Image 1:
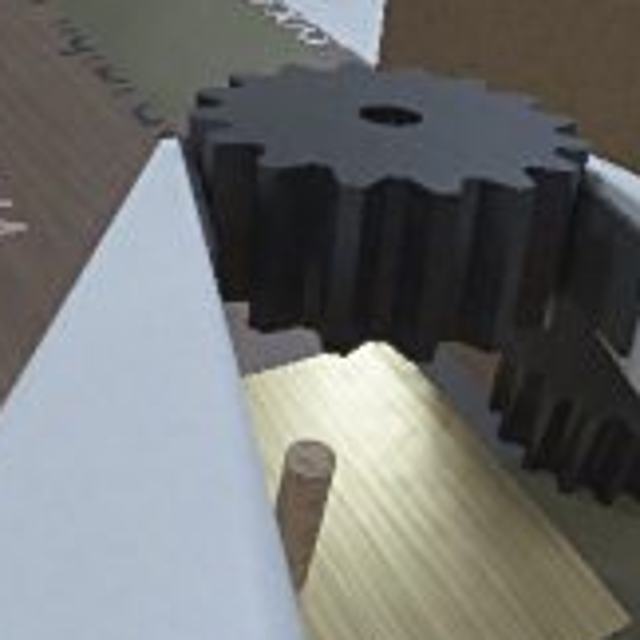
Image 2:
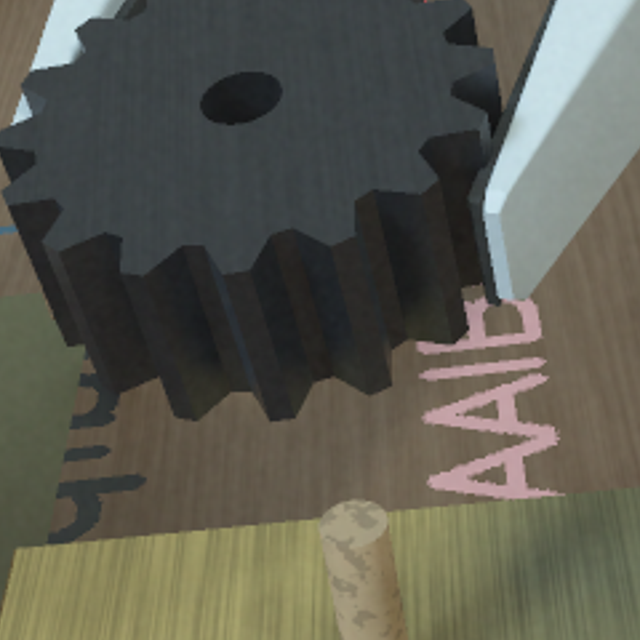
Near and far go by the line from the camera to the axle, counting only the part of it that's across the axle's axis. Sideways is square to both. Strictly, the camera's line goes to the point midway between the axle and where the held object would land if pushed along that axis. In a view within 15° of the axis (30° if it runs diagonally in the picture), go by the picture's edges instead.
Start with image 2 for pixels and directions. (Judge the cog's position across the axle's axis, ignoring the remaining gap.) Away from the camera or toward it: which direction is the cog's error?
Away from the camera.

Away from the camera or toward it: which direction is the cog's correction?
Toward the camera.

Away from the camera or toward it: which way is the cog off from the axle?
away

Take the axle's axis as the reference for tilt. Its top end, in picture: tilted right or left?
left

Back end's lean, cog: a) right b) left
b

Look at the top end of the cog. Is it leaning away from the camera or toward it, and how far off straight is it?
Toward the camera, 9 degrees

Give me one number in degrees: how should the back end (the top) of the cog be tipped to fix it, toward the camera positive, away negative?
-9°

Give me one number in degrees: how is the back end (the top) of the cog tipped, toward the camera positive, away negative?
+9°

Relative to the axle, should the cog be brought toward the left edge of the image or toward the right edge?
It should be brought toward the right edge.

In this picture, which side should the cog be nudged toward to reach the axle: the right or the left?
It should be nudged toward the right.

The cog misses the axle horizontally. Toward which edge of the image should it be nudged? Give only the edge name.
right
